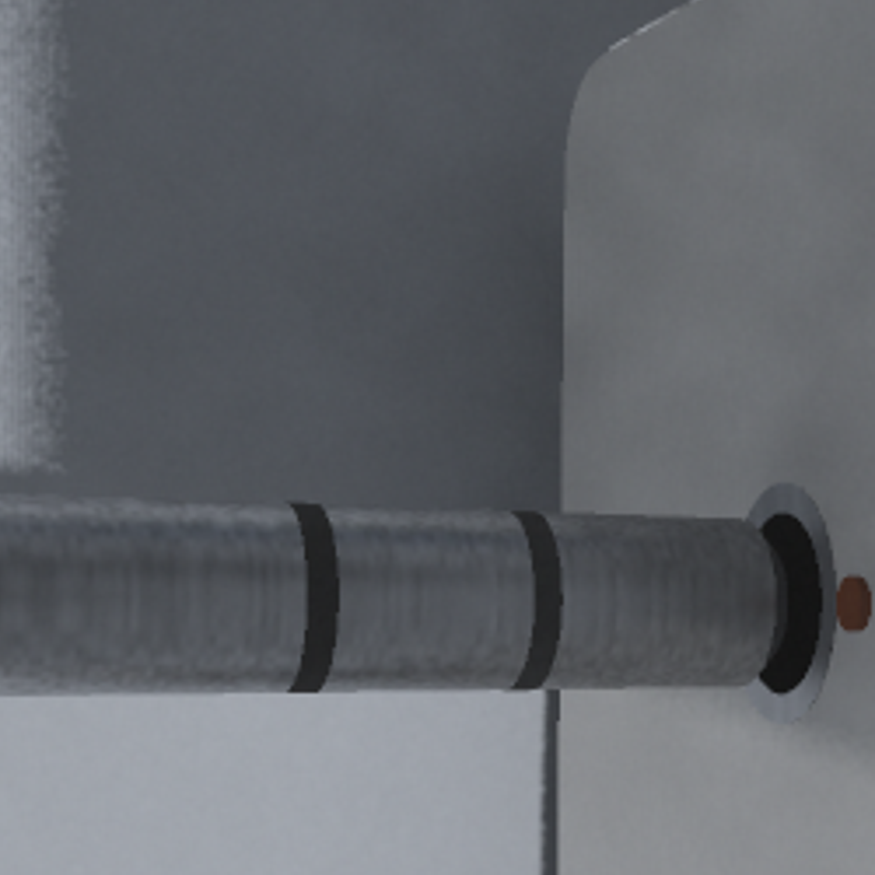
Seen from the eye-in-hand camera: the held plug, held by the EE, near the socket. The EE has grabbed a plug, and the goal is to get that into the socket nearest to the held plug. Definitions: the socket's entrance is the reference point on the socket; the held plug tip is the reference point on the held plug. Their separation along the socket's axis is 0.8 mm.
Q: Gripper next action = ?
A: It's lined up and straight, so push it straight in.
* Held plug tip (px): (762, 603)
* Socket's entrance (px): (781, 603)
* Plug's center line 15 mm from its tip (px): (359, 598)
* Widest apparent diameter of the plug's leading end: 116 px
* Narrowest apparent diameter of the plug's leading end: 50 px
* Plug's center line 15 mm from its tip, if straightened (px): (359, 598)
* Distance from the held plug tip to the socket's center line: 0.0 mm
